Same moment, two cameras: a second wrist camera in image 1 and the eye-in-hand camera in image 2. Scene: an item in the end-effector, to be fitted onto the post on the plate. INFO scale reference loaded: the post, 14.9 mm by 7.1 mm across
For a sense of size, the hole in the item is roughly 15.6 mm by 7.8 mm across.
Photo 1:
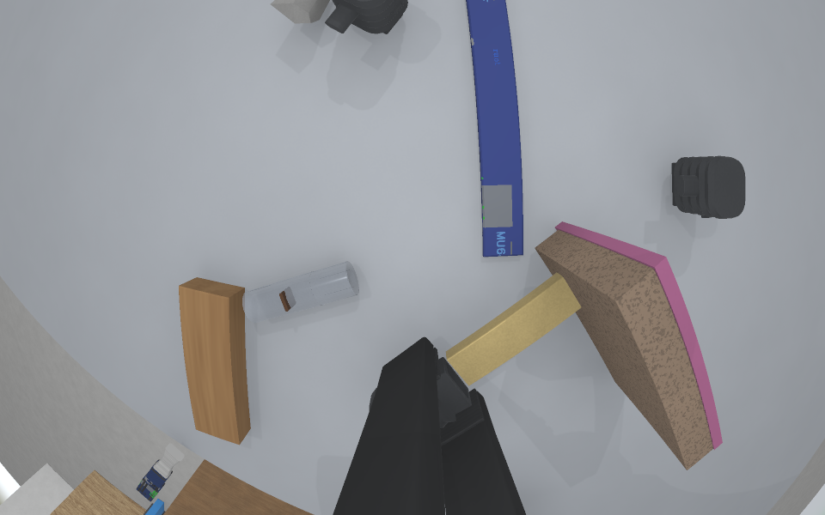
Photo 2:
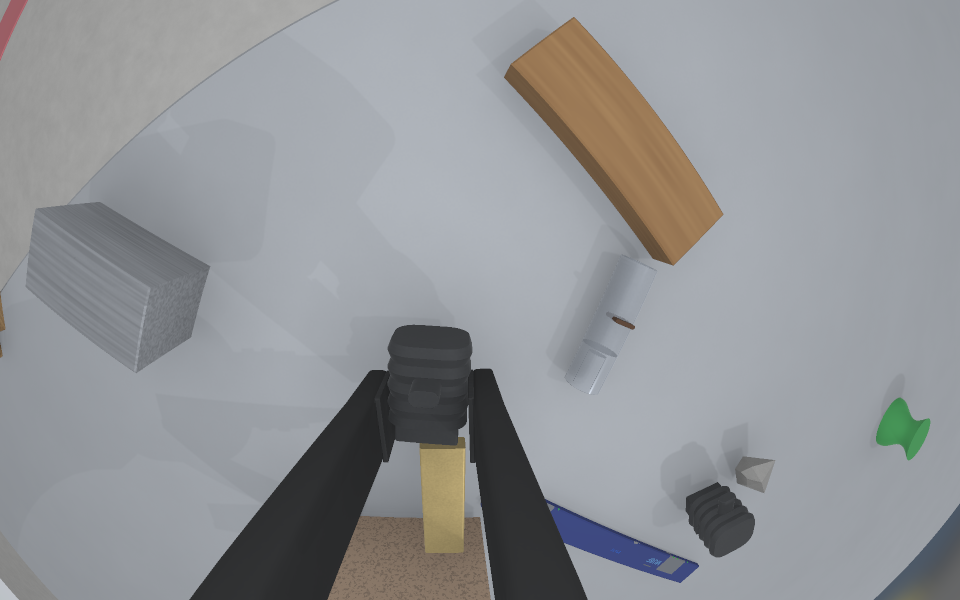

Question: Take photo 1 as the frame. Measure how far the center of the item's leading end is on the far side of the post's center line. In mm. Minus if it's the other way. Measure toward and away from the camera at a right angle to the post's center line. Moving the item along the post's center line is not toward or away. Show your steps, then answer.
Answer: Photo 1: leading end at [457, 381], post at [457, 368]
Photo 2: leading end at [427, 434], post at [442, 442]
Let g be the gap along the axis, d the offset away from photo 1's camera, and s the offset downward in photo 1
s ≈ 4.1 mm
In photo 1 it looks 2.5 mm out along the axis: 0.97 g - 0.23 d = 2.5
In photo 2 it looks 2.9 mm out along the axis: 0.83 g + 0.49 d - 0.26 s = 2.9
Solving: g = 3.2 mm, d = 2.7 mm
Answer: 2.7
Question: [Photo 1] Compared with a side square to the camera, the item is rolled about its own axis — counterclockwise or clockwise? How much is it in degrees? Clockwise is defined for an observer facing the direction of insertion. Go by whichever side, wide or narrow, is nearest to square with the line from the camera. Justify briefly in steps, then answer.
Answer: Across its leading end, its midline runs from [444, 363] to [470, 397]
Square to the camera, that would run from [445, 359] to [470, 402]
So it's rolled about 33° clockwise
Answer: 33° clockwise
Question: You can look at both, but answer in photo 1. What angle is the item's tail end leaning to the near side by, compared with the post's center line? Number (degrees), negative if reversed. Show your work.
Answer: Leading end at [457, 381]
10 mm back along its center line: [435, 393]
If it were straight, that would be at [436, 394]
The difference has a component of 0.2 px to the near side
At about 0.79 px/mm, that's 0.2 / 0.79 = 0.3 mm
Its tail end leans asin(0.3 / 10) = 2° that way, so its leading end points to the far side
Answer: 2
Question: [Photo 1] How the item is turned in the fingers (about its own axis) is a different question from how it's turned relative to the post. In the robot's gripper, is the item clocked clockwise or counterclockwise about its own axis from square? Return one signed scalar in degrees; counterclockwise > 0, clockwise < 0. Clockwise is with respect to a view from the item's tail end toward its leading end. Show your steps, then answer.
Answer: Across its leading end, its midline runs from [444, 363] to [470, 397]
Square in the fingers, that would run from [444, 363] to [470, 397]
So it's rolled about 0°
Answer: 0
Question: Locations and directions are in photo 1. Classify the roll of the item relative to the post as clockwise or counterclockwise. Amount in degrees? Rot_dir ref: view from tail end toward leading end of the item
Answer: 3° clockwise
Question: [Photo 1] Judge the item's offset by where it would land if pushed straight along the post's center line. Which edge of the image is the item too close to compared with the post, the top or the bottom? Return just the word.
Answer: bottom
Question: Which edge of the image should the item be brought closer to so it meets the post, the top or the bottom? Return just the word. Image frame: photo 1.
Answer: top
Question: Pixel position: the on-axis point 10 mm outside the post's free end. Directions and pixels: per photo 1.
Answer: [436, 382]
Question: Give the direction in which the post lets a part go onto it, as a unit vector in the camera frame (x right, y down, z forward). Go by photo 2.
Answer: [-0.02, 0.97, 0.24]
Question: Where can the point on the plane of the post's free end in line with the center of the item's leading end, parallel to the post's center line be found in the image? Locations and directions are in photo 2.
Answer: [427, 442]
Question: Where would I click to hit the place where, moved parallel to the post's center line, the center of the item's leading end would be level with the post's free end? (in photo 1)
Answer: [464, 376]
